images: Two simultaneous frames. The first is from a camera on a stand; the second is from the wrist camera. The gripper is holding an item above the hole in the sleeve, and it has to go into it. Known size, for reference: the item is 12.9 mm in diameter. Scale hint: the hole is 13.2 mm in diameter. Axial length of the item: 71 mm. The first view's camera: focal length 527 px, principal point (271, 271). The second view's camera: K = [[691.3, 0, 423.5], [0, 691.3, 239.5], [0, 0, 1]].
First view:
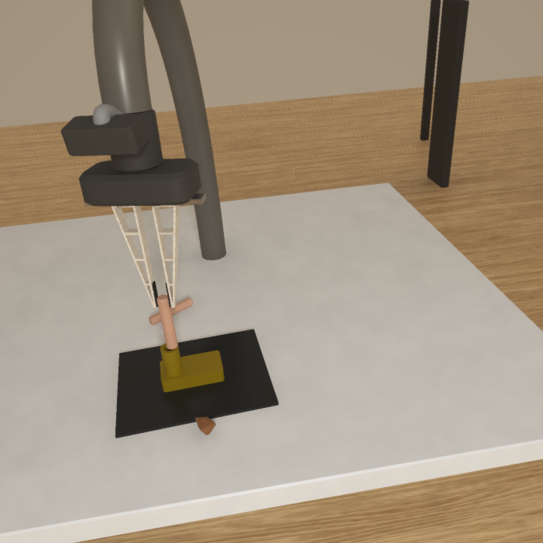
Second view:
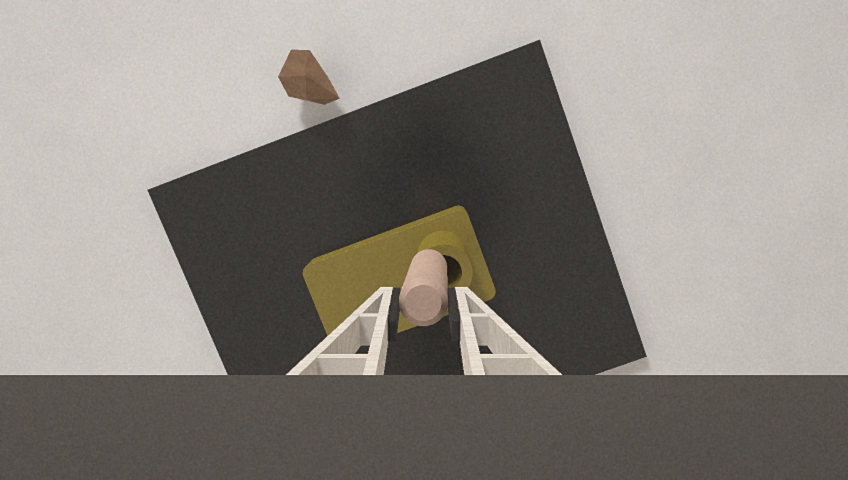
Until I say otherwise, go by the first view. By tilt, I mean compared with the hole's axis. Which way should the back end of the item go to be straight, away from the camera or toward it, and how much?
Away from the camera, 4 degrees.
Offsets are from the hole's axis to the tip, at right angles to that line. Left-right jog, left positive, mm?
3.8 mm
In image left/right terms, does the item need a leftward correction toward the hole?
Yes
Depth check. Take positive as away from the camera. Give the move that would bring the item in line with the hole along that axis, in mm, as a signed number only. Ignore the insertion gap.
+5.0
